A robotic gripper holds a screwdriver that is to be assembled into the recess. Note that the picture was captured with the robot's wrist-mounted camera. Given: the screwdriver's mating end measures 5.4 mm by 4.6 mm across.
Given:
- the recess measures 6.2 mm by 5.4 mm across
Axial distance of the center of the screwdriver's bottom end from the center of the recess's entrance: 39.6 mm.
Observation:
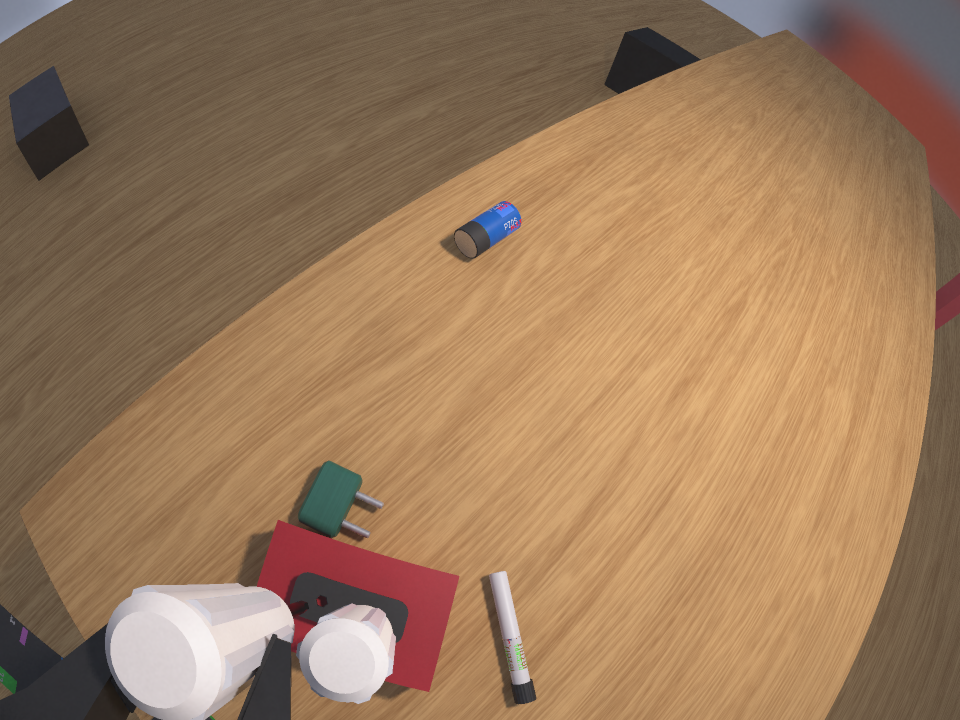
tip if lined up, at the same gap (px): (306, 605)
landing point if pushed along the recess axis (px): (318, 602)
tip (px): (303, 606)
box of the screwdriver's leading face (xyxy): [297, 600, 309, 612]
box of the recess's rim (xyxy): [315, 595, 327, 607]
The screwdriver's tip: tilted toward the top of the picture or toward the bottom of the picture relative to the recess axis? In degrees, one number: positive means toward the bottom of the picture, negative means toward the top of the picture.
-1
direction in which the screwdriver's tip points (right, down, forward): [-0.18, 0.42, 0.89]
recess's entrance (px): (321, 601)
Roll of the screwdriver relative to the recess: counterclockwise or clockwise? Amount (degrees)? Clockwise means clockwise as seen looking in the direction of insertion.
counterclockwise, 2°
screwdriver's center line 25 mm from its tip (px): (291, 610)
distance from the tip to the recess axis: 1.3 mm
